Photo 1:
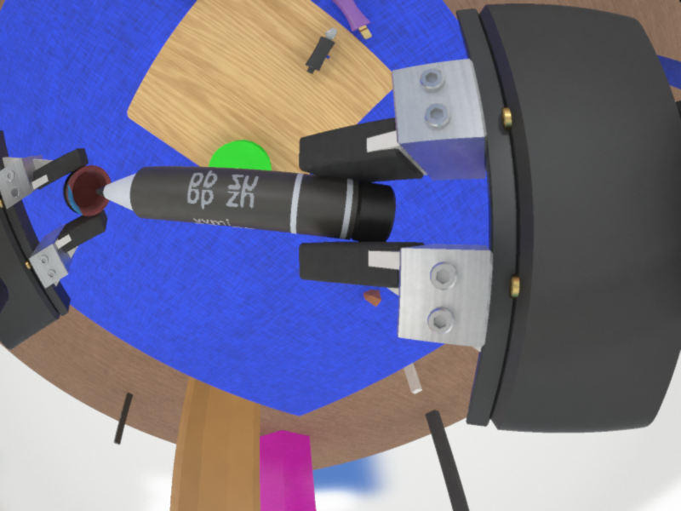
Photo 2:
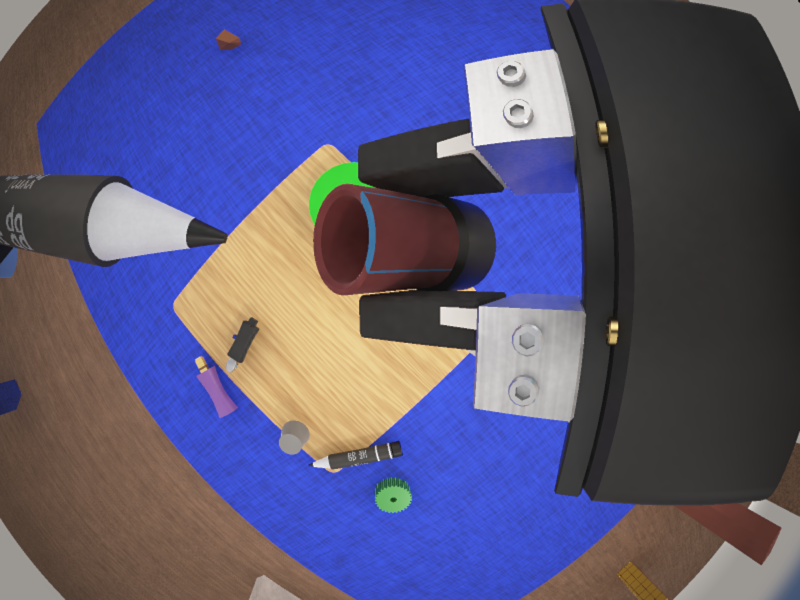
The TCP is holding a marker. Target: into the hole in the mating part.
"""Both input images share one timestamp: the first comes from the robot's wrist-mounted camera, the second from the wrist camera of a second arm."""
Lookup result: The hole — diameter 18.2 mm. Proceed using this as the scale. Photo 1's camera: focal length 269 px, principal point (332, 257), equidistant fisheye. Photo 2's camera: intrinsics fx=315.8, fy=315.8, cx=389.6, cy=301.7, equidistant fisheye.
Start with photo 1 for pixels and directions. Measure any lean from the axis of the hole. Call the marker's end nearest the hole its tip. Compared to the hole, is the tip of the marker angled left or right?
Left.
